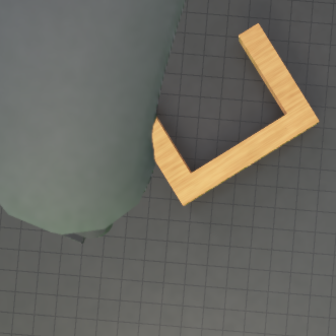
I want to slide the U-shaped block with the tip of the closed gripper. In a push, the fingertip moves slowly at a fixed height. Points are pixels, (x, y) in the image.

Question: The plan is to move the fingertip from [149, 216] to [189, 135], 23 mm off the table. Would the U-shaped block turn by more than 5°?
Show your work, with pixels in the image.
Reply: In the image, it goes mostly up.
The center of mass is at [229, 128].
The push's line passes left of the center of mass.
Pushing up, left of the center of mass, turns it clockwise.
Answer: Yes
